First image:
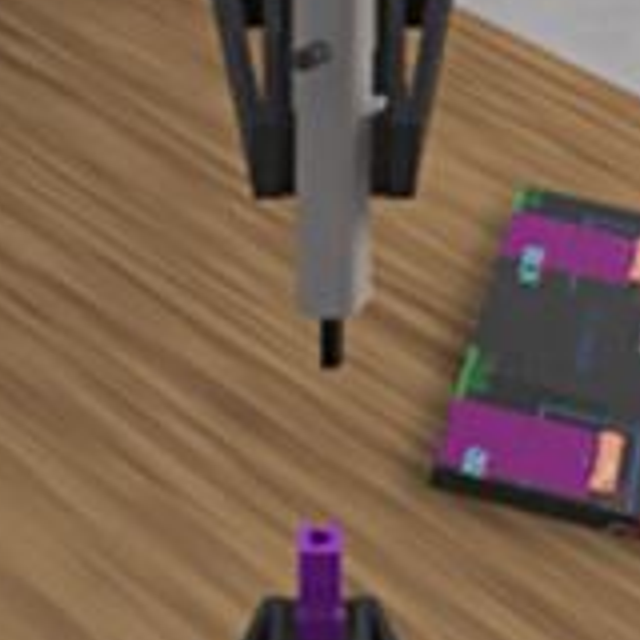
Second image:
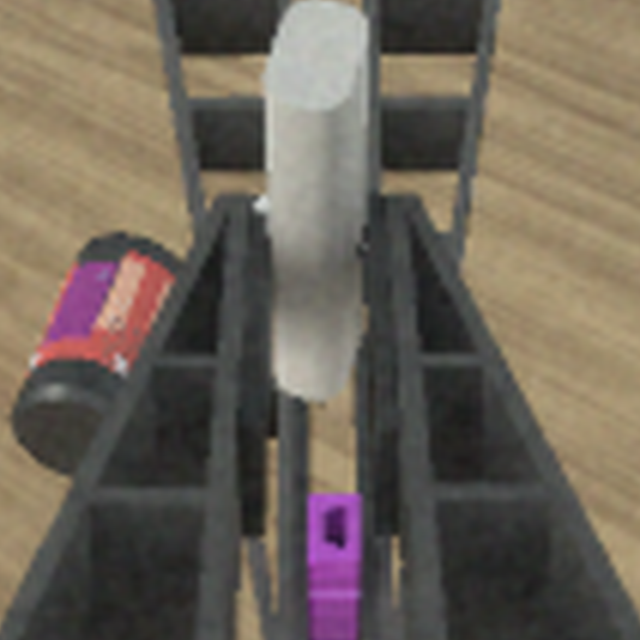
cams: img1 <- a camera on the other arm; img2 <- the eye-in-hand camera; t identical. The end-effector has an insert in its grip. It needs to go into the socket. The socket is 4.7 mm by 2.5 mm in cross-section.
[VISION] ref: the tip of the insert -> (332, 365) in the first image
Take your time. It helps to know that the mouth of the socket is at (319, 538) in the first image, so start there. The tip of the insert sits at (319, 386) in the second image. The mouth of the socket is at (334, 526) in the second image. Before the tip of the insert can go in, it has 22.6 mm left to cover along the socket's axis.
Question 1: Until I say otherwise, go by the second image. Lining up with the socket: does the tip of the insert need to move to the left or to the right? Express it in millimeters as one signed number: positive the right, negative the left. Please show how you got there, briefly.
Tip at (319, 386), socket at (334, 526)
Gap along the axis ≈ 22.6 mm
Pushed straight in, it lands at (320, 493)
Its miss has a component of 14.3 px to the left
Scale that way ≈ 9.76 px/mm
Offset = 14.3 / 9.76 = 1.5 mm
=> 1.5
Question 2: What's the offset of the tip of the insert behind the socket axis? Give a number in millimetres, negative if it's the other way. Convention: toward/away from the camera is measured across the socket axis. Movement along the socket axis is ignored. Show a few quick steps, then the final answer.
The second image: tip at (319, 386), socket at (334, 526)
The first image: tip at (332, 365), socket at (319, 538)
Let g be the gap along the axis, d the offset away from the second image's camera, and s the offset to the right in the second image
s ≈ -1.5 mm
In the second image it looks 13.0 mm out along the axis: 0.43 g + 0.9 d + 0.01 s = 13.0
In the first image it looks 19.1 mm out along the axis: 0.91 g - 0.41 d = 19.1
Solving: g = 22.6 mm, d = 3.6 mm
=> 3.6
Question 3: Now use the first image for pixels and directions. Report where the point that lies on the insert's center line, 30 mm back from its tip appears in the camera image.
(334, 78)
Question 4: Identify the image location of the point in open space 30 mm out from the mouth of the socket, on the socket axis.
(319, 290)
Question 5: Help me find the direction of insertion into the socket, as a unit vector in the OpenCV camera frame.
[0.00, 0.88, 0.47]
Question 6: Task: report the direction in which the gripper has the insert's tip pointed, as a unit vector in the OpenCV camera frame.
[0.00, 0.88, 0.47]
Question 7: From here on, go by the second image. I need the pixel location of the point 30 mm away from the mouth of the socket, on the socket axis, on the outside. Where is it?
(335, 383)
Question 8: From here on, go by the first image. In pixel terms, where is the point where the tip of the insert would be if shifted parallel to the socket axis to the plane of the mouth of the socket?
(332, 551)
